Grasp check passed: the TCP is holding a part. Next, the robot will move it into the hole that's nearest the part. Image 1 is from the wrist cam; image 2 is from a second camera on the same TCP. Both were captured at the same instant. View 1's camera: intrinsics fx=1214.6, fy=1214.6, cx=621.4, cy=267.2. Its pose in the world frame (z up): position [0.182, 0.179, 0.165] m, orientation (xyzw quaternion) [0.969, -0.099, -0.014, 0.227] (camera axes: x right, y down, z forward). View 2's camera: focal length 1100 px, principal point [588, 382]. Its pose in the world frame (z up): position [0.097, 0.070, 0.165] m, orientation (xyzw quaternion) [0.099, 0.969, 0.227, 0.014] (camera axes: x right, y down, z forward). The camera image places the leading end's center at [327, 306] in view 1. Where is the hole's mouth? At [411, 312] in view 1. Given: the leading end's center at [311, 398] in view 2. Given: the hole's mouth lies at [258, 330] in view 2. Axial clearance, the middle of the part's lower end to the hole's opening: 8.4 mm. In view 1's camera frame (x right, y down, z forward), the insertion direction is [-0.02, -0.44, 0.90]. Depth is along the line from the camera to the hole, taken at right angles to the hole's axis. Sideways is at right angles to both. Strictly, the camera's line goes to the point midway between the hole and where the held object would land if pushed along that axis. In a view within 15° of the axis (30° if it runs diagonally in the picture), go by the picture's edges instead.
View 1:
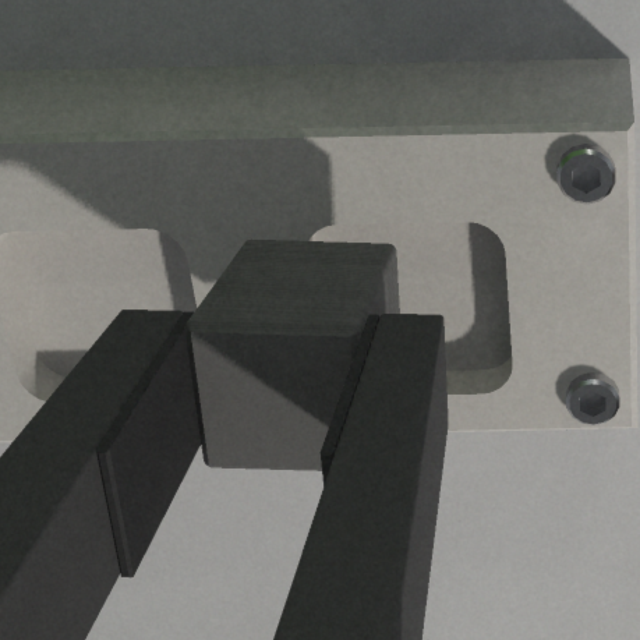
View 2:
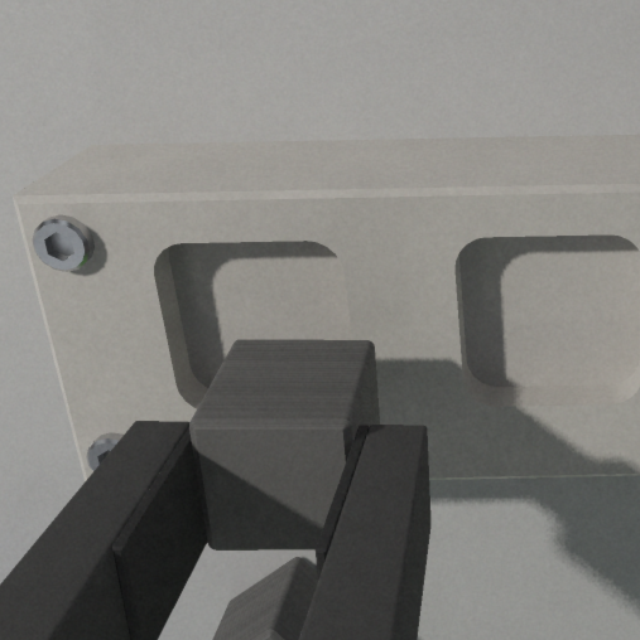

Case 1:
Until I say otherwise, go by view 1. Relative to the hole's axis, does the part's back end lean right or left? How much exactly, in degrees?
2° left
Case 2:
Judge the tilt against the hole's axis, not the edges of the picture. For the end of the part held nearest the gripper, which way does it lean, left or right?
left
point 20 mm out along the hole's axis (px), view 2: [212, 403]
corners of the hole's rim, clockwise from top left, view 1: [300, 225], [503, 221], [514, 393], [325, 397]
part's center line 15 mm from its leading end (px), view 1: [292, 374]
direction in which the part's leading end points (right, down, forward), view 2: [-0.05, -0.46, 0.88]
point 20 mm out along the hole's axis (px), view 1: [385, 404]
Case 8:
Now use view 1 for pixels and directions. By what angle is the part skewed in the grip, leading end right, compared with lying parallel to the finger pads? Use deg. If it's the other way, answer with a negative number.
+2
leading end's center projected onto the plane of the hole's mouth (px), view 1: [341, 272]
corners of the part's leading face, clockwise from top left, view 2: [241, 342], [368, 343], [376, 450], [255, 450]
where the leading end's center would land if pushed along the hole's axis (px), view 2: [324, 368]
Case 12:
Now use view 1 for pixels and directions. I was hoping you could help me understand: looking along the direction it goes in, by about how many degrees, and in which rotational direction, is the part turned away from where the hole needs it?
2° clockwise
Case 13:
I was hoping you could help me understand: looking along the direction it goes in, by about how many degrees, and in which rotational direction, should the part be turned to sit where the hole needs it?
2° counterclockwise
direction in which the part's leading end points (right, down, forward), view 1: [0.01, -0.42, 0.91]
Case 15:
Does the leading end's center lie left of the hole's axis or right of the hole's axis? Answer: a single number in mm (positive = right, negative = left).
-9.2
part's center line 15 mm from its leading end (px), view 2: [286, 463]
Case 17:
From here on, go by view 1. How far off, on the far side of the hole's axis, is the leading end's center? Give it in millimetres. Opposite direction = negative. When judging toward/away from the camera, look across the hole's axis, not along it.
-2.1
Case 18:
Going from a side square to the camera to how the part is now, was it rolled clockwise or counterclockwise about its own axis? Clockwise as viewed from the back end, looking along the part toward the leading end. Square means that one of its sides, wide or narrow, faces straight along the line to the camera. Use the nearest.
counterclockwise
